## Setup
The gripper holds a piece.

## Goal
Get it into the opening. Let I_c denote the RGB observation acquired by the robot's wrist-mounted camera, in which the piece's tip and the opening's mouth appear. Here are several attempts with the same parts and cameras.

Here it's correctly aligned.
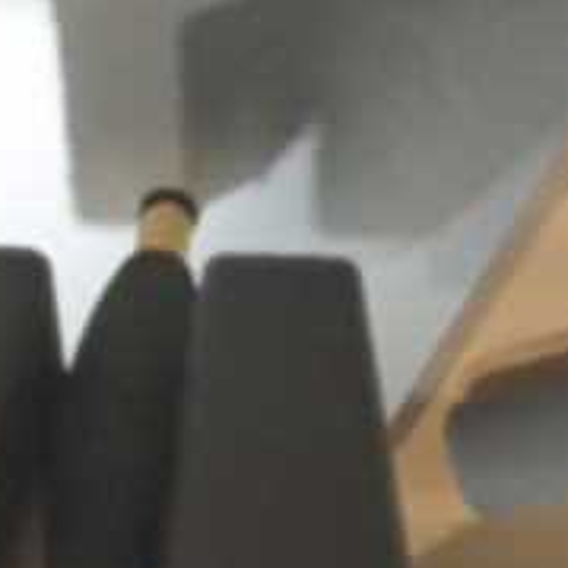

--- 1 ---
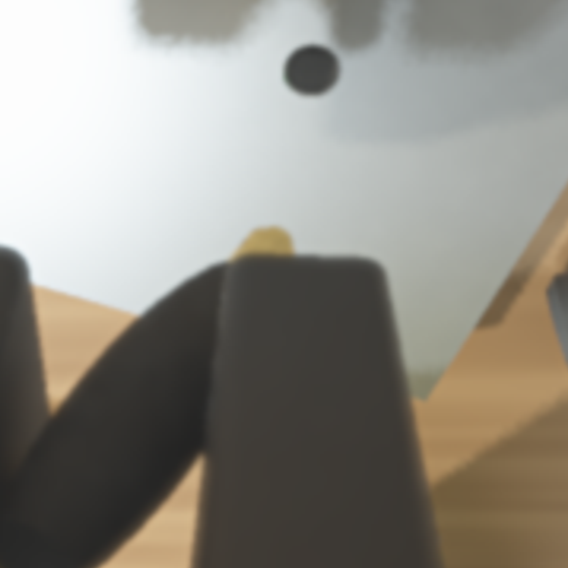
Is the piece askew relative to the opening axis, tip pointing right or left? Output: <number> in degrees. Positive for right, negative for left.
20
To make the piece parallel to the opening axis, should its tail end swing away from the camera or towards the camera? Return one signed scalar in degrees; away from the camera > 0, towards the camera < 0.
3
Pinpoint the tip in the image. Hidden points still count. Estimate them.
(277, 240)
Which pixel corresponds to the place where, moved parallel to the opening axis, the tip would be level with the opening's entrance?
(286, 128)
